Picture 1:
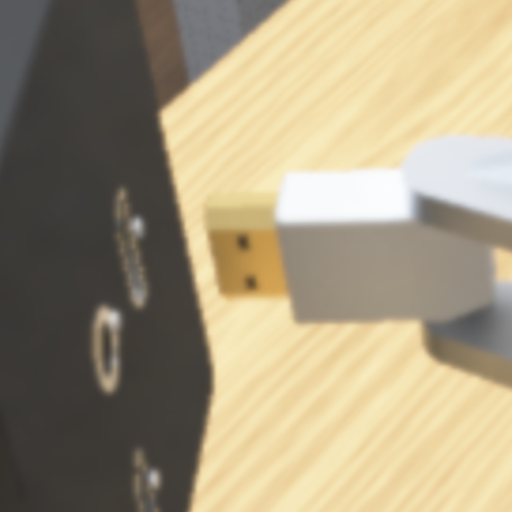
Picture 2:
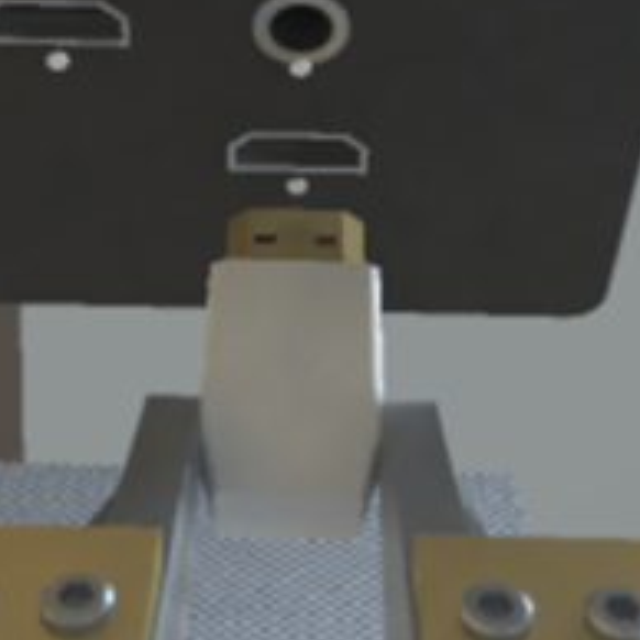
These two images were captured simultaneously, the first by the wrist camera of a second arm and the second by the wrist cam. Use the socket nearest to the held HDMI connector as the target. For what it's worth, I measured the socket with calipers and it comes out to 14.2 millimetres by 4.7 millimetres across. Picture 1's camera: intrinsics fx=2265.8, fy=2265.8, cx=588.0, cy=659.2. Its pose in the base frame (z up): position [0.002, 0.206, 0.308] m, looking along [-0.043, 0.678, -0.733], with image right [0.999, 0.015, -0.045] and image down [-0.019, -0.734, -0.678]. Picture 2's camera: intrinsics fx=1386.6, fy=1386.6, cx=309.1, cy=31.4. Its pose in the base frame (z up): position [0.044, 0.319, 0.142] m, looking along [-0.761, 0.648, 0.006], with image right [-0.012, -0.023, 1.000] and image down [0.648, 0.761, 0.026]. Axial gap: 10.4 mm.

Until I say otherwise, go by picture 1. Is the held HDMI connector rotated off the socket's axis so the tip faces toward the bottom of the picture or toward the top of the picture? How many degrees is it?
0°
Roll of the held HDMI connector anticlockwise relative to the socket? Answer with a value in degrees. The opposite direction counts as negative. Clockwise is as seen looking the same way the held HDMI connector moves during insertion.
0
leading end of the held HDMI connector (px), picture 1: (214, 252)
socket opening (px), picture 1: (130, 254)
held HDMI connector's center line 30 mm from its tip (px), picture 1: (460, 245)
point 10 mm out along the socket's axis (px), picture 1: (211, 252)
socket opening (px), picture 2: (297, 152)
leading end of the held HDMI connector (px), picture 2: (296, 222)
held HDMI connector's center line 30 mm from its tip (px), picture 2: (289, 477)
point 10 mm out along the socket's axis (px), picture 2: (296, 220)
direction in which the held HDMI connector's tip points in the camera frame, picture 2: [0.01, -0.65, 0.76]
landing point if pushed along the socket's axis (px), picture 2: (297, 152)
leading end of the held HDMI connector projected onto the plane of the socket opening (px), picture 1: (130, 254)
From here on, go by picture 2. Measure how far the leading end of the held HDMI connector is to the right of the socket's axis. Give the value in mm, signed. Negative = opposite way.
0.0
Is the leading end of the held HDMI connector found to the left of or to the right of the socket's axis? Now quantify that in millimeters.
0.0 mm
